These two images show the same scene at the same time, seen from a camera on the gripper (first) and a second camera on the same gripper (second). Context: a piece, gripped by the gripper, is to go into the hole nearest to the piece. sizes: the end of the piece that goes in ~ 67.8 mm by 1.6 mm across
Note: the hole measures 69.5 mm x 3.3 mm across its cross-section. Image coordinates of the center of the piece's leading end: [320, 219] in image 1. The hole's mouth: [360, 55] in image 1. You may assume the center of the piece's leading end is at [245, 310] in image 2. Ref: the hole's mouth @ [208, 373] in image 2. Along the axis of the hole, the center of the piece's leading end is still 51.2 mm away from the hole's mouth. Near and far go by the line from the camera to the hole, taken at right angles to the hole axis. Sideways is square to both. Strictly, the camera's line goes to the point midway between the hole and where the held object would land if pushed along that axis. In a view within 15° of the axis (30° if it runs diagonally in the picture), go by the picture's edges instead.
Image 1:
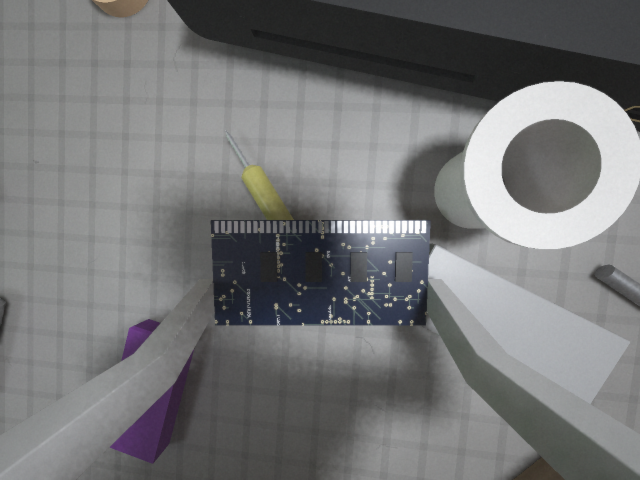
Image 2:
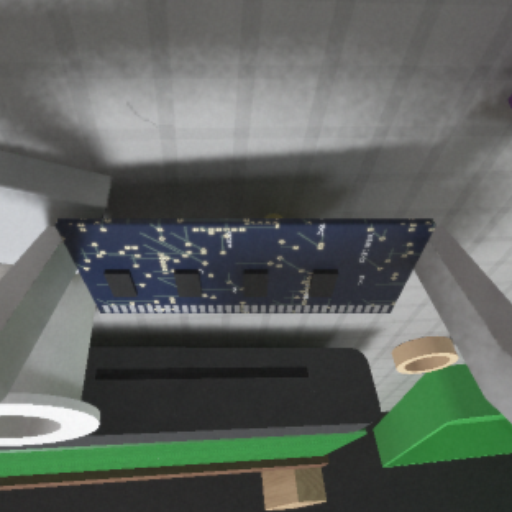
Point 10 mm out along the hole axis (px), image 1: [351, 88]
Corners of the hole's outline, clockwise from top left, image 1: [250, 28], [478, 76], [472, 82], [254, 36]
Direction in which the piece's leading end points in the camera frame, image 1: [0.00, -0.99, -0.10]
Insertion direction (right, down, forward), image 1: [0.25, -0.97, -0.07]
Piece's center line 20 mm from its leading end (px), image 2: [245, 264]
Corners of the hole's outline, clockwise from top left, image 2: [96, 368], [307, 366], [308, 377], [94, 380]
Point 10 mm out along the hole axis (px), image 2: [214, 362]
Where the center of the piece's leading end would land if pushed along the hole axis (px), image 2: [205, 379]
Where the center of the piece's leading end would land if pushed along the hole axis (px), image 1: [364, 51]

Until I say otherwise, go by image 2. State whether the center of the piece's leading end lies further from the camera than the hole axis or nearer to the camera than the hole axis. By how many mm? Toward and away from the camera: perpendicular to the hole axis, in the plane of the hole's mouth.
2.2 mm nearer

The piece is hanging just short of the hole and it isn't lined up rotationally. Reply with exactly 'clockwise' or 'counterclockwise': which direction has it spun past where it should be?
clockwise

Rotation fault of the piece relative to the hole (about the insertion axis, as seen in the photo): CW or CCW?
CW

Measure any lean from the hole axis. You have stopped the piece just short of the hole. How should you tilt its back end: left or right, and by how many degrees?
Right, 13°

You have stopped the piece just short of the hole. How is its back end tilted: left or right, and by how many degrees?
Left, 13°
